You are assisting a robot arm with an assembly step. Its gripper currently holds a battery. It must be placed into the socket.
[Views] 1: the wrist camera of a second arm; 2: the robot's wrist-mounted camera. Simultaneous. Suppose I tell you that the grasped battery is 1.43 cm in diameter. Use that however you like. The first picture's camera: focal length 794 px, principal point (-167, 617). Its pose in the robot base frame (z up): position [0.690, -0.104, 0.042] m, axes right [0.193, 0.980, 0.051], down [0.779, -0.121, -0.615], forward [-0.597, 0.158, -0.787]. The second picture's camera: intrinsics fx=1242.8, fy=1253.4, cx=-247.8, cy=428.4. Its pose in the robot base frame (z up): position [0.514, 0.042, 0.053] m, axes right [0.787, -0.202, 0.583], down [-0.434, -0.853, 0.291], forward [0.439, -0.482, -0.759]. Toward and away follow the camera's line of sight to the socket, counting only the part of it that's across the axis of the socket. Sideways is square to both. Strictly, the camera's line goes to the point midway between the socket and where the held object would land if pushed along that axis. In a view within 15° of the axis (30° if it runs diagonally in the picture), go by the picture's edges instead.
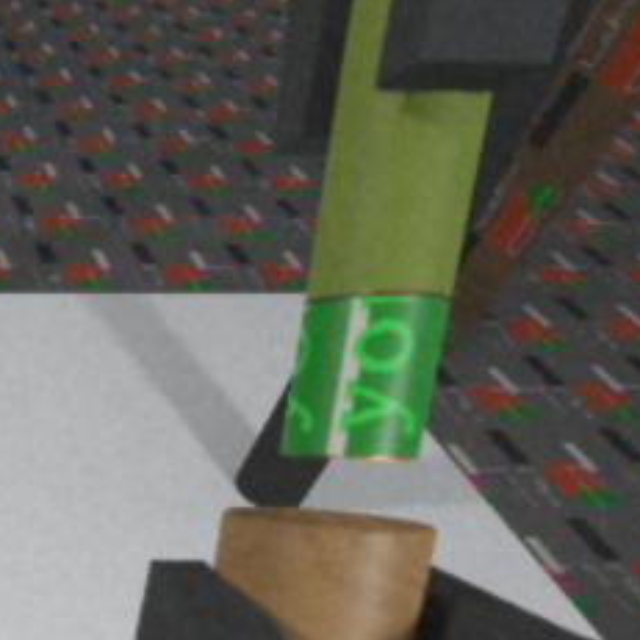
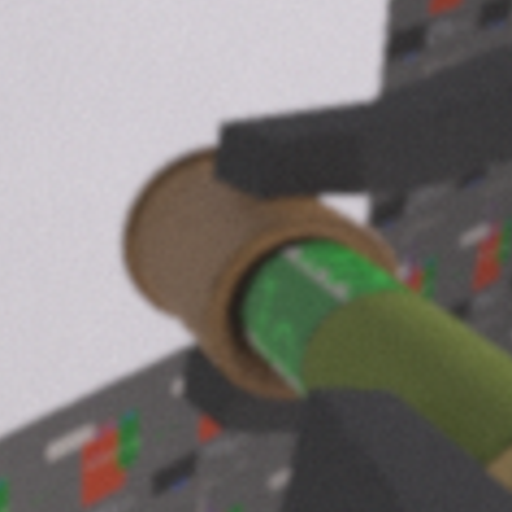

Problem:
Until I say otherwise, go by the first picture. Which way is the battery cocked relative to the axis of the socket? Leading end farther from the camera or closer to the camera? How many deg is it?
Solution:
1 deg closer

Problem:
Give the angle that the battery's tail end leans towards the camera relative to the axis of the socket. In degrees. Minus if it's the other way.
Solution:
-1

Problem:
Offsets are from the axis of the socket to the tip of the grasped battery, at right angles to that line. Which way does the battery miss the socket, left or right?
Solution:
right

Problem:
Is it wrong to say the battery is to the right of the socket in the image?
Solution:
No

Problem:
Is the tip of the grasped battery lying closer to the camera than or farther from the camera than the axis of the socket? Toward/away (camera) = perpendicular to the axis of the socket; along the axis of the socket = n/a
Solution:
farther

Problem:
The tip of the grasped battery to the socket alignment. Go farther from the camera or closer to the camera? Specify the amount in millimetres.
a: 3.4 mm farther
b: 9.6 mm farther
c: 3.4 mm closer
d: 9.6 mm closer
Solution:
c

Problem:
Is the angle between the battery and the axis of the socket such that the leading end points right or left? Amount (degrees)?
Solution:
1 deg right
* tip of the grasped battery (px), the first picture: (346, 458)
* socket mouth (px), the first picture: (324, 517)
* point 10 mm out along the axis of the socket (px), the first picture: (340, 433)
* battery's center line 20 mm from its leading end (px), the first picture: (377, 283)
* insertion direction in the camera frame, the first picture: [-0.04, 0.97, 0.26]
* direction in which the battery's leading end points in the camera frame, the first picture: [-0.04, 0.97, 0.23]
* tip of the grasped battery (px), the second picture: (310, 305)
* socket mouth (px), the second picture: (303, 308)
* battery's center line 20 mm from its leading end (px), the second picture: (385, 368)
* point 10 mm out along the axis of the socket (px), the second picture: (338, 336)
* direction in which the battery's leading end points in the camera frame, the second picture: [0.05, -0.39, 0.92]
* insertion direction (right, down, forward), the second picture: [0.02, -0.39, 0.92]
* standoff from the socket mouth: 7.0 mm
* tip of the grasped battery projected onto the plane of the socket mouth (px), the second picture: (287, 286)
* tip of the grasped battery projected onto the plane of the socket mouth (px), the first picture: (334, 515)

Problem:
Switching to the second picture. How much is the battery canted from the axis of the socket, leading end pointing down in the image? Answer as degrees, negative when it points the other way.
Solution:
0

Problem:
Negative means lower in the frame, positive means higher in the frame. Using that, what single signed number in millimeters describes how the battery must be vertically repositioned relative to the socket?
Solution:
-2.7 mm

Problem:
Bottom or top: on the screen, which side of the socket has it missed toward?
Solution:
top
